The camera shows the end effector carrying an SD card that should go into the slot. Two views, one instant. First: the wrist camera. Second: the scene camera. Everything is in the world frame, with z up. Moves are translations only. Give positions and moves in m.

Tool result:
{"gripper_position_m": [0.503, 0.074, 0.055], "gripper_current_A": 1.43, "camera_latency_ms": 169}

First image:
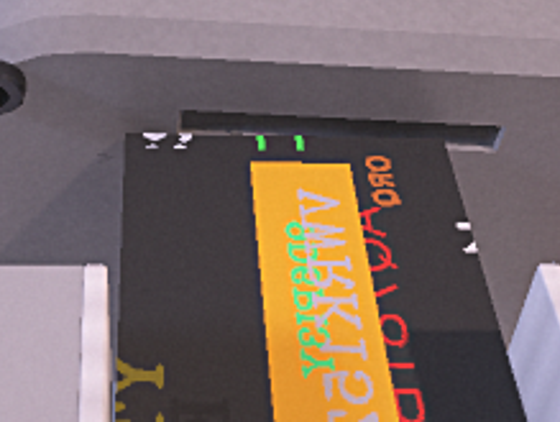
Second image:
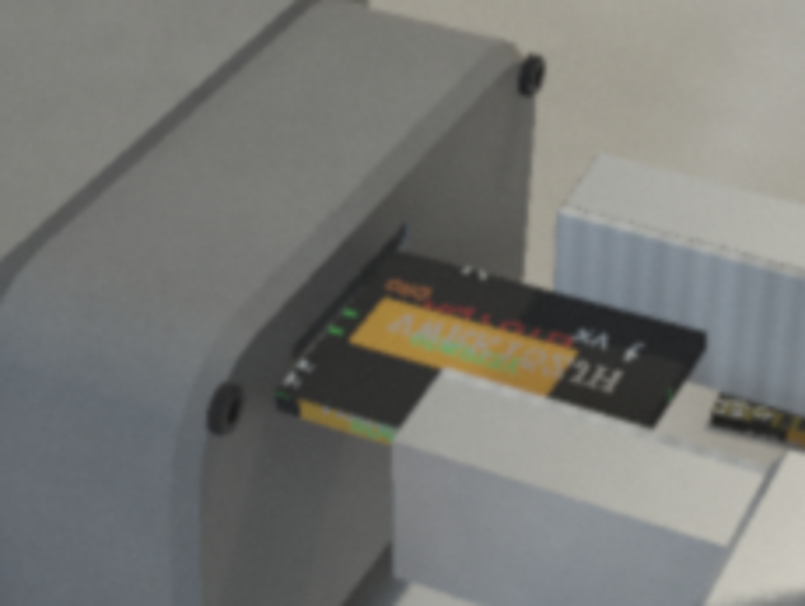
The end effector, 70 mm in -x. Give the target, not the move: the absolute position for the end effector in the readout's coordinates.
[0.433, 0.074, 0.055]

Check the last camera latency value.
169 ms
